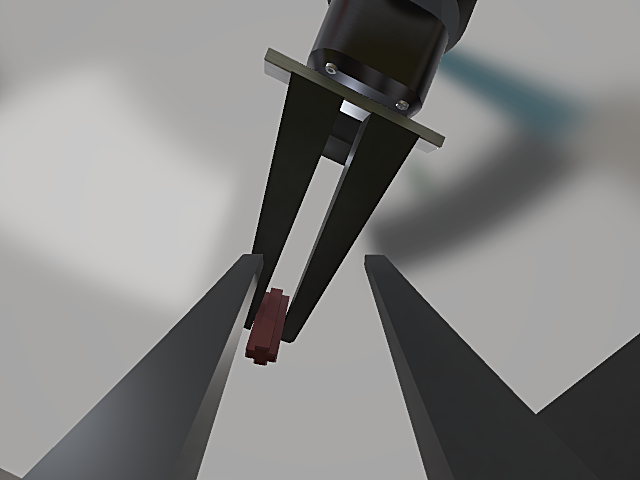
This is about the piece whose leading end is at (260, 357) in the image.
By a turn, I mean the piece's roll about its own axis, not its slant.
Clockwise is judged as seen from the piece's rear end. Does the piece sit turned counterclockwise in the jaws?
No

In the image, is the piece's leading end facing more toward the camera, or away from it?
Toward

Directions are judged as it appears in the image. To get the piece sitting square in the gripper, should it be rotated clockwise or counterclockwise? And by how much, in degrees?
Clockwise, 13°
